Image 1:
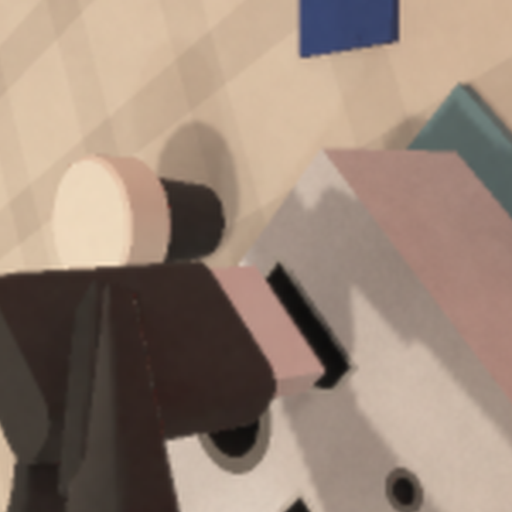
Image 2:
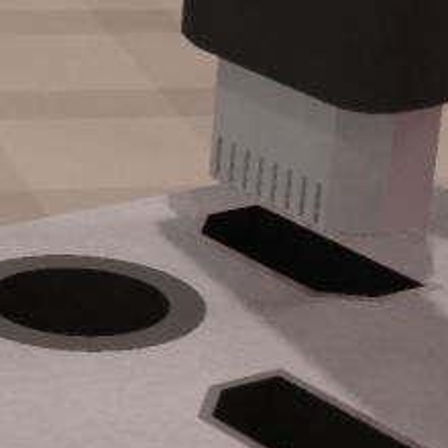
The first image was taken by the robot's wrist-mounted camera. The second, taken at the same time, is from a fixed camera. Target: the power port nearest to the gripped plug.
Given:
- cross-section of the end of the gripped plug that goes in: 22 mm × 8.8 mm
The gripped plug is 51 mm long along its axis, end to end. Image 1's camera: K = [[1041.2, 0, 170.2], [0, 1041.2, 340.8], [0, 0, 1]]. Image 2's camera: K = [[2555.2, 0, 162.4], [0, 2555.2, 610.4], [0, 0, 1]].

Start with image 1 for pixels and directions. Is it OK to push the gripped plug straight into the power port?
Yes. It's lined up and straight, so guide it straight in.
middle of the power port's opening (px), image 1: (298, 331)
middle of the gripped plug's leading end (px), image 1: (276, 334)
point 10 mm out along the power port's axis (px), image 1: (254, 337)
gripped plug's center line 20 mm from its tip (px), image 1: (180, 346)
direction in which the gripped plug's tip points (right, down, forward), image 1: [0.78, -0.10, 0.62]
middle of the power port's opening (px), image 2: (298, 253)
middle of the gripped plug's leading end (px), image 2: (303, 196)
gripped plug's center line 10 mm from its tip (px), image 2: (314, 84)
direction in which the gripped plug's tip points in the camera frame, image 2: [-0.07, 0.88, 0.48]
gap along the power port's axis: 5.2 mm
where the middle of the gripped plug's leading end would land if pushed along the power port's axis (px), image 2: (298, 253)
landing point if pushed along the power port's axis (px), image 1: (298, 331)
